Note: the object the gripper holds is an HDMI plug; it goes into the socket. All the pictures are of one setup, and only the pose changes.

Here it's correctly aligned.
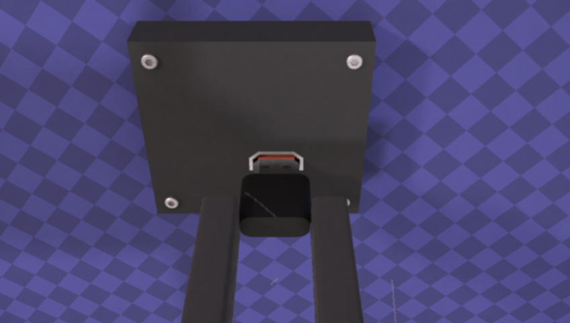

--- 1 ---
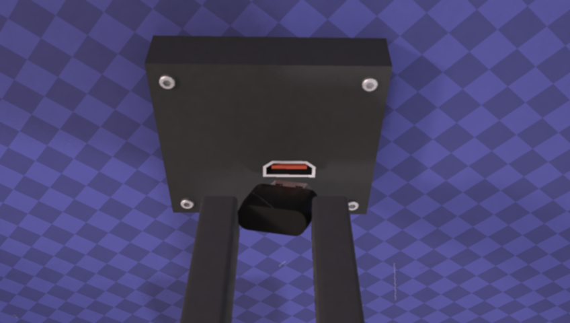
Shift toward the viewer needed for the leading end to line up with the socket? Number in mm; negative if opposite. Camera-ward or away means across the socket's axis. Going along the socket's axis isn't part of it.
1.9
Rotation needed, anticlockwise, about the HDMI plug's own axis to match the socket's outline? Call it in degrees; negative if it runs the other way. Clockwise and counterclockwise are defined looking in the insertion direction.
-0.7
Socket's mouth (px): [289, 169]
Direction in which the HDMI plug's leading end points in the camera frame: [0.20, -0.26, 0.94]

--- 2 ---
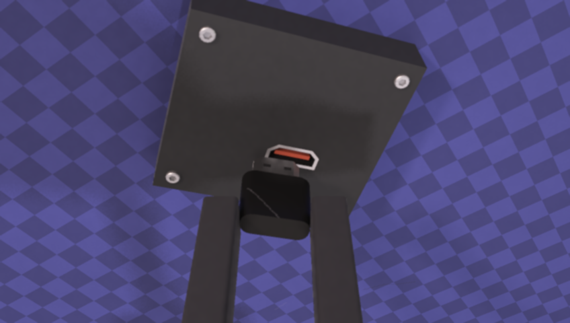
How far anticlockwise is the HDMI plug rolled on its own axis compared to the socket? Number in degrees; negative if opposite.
6.0
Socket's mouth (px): [292, 156]
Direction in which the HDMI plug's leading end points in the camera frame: [0.00, -0.60, 0.80]

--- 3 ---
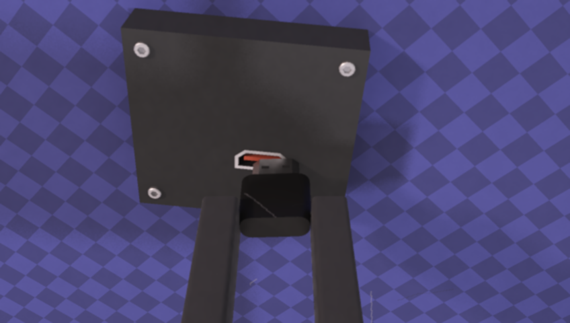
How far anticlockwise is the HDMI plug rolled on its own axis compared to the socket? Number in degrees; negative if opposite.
6.2
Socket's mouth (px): [262, 161]
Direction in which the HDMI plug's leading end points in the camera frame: [0.00, -0.60, 0.80]

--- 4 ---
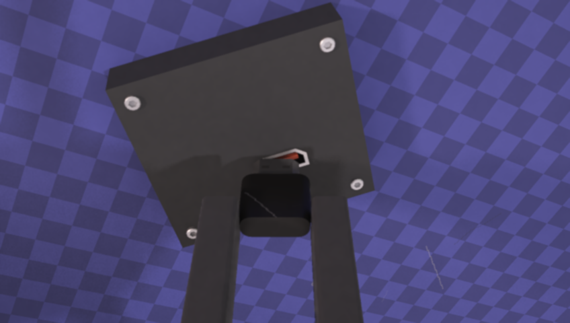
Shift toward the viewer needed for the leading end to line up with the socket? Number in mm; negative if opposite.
-1.2
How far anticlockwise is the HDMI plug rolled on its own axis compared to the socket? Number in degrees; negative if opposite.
-13.5
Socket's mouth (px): [281, 162]
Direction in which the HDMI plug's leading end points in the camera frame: [0.00, -0.60, 0.80]

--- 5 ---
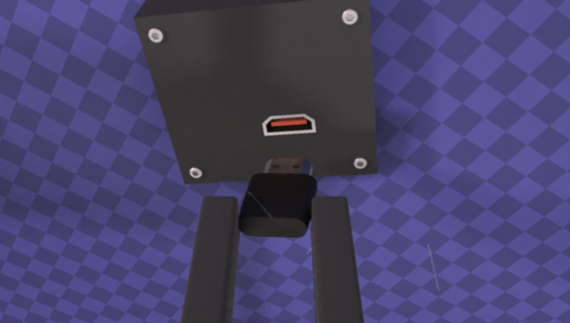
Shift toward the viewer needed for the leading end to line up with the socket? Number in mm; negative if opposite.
5.8
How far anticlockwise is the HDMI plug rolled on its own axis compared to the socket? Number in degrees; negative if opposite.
-1.0
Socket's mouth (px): [288, 124]
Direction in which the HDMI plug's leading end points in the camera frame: [0.17, -0.61, 0.78]

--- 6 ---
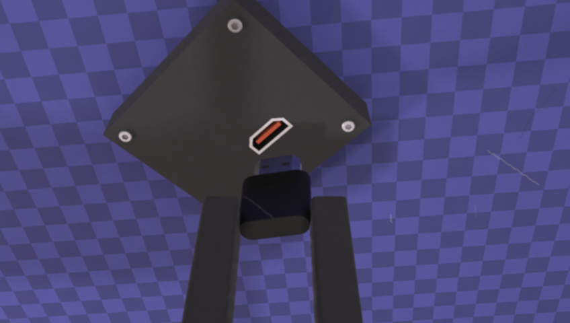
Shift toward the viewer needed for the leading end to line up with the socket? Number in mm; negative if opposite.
-4.0
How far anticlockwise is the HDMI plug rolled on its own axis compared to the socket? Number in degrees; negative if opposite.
-34.4
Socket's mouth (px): [268, 134]
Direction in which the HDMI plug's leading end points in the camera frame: [0.02, -0.63, 0.78]

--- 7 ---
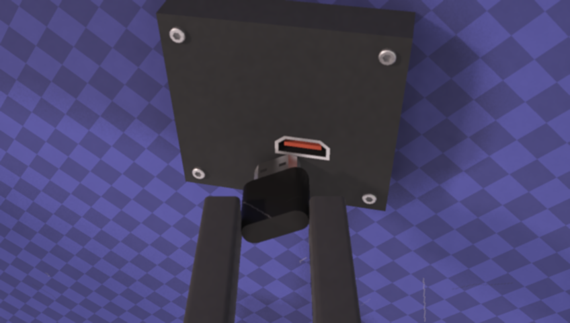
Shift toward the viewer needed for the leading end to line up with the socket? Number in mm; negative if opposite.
8.2
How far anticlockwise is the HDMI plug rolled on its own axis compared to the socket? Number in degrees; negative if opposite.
22.6
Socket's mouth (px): [302, 147]
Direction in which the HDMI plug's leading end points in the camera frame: [0.00, -0.60, 0.80]
